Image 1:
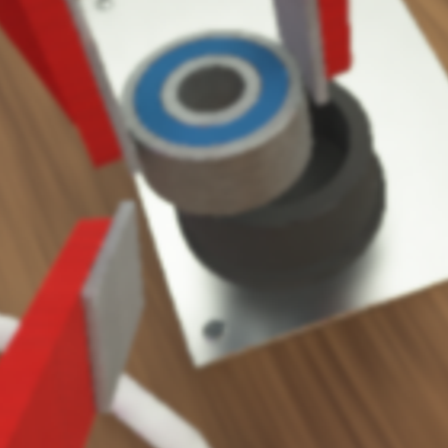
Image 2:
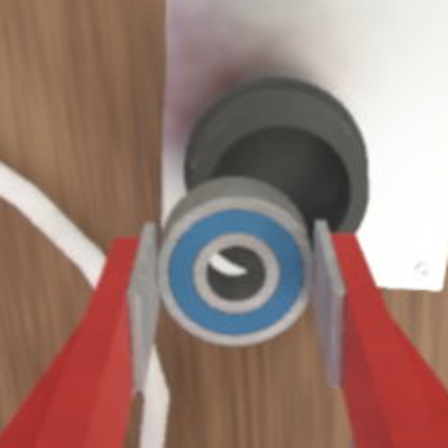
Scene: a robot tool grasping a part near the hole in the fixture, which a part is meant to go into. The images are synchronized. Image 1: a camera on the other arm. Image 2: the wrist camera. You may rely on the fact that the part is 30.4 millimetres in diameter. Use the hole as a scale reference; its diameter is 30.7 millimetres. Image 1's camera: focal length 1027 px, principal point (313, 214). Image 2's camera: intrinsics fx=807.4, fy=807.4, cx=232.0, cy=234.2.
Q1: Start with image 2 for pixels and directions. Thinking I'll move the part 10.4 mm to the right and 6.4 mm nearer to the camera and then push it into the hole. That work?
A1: No. Tilt the part's rear end 3° further from the camera, pivoting on its leading end. Then make that move, and slide it straight in.
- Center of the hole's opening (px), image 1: (270, 141)
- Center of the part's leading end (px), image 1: (224, 147)
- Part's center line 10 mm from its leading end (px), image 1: (214, 106)
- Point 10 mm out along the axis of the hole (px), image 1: (263, 106)
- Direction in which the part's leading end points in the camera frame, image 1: [0.09, 0.63, 0.77]
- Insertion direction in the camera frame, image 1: [0.09, 0.58, 0.81]
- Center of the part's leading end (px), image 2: (234, 248)
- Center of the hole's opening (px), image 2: (279, 195)
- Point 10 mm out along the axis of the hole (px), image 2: (282, 212)
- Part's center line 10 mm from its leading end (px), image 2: (235, 266)
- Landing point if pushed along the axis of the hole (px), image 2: (234, 226)
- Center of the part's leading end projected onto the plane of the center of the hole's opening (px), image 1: (234, 187)
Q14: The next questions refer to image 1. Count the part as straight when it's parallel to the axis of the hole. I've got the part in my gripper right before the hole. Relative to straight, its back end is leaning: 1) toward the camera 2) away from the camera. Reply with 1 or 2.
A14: 2
